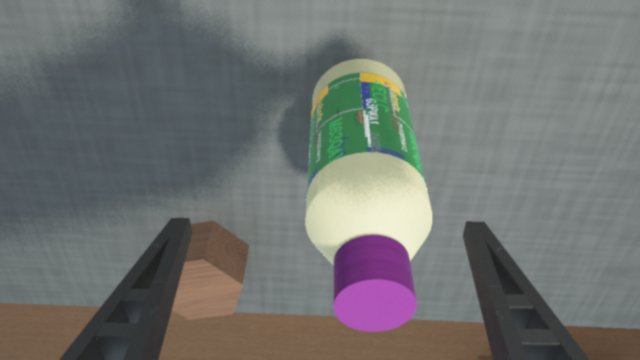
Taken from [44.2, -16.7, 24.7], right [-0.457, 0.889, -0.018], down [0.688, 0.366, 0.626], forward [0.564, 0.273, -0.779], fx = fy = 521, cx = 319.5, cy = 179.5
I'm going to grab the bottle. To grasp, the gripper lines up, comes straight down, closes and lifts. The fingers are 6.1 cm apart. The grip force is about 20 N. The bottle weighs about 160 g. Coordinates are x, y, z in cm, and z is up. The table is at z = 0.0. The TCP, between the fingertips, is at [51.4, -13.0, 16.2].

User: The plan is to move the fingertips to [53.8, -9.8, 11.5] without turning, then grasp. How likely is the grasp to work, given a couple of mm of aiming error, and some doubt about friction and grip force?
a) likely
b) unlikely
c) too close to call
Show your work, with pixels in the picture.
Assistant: Open fingertips: [287, 204] and [468, 206]
Their height above the table: 11.5 cm
Way in: clear.
Between the pads: nothing. They close 1.1 cm to the side of it.
Answer: b

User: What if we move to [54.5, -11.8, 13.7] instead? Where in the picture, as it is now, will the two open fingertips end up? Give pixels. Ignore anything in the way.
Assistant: [212, 243] and [416, 246]

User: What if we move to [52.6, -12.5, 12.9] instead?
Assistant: [217, 174] and [429, 176]

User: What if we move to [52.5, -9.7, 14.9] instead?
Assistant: [303, 258] and [528, 261]
